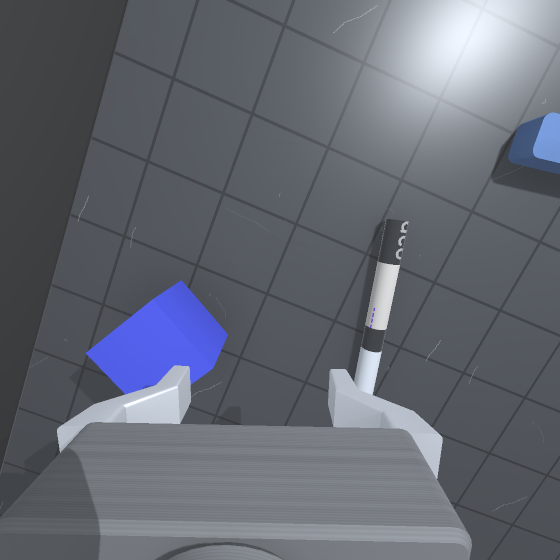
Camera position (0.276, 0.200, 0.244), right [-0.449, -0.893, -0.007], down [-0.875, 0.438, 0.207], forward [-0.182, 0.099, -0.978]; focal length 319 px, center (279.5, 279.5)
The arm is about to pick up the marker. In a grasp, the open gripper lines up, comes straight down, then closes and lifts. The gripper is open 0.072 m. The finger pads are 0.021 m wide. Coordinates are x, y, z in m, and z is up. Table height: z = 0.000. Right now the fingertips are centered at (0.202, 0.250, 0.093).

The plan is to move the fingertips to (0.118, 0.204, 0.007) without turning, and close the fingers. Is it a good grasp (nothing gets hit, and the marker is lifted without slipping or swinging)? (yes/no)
yes

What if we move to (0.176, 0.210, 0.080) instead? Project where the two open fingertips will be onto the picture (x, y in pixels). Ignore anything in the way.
(281, 381) and (408, 384)

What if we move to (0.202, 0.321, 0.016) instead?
(139, 369) and (231, 371)

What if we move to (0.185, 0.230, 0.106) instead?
(236, 410) and (384, 414)

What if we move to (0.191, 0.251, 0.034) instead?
(220, 354) and (321, 356)

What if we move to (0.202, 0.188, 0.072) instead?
(295, 322) and (422, 324)

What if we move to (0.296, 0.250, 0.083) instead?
(102, 221) and (247, 224)

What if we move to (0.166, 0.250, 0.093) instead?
(224, 439) and (357, 442)

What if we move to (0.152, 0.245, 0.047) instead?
(251, 406) and (356, 408)
